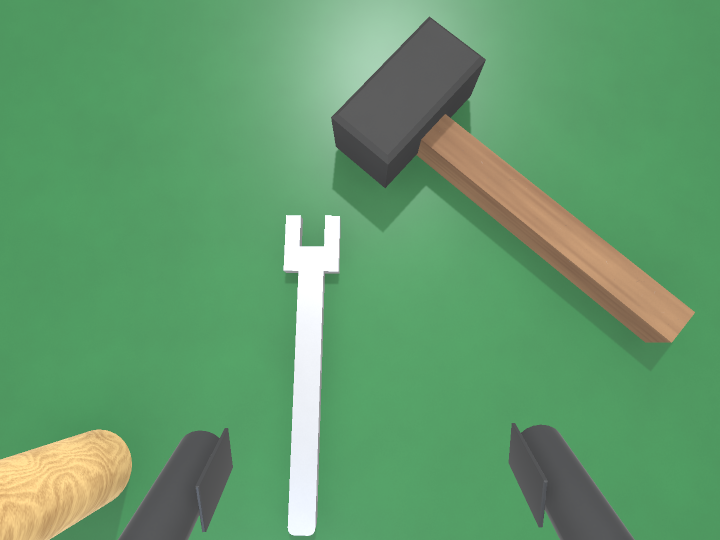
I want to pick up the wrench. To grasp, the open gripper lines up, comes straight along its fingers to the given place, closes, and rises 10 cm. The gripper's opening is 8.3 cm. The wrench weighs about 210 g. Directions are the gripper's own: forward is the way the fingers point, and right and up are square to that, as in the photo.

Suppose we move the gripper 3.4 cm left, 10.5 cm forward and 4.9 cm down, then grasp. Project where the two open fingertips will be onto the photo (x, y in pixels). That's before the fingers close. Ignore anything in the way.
[236, 399] and [381, 396]

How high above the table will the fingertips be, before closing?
0.9 cm

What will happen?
It's held firmly, and lifts cleanly.

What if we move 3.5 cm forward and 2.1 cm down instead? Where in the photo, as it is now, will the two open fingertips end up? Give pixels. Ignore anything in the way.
[263, 433] and [476, 429]
